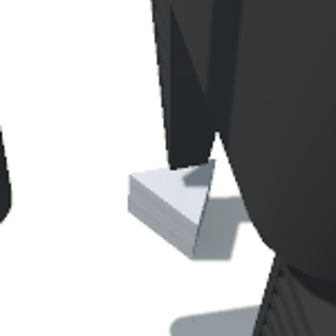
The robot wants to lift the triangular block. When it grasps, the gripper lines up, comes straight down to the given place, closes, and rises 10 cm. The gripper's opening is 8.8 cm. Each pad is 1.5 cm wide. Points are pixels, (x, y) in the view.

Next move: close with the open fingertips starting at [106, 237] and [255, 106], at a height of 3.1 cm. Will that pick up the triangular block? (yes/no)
no
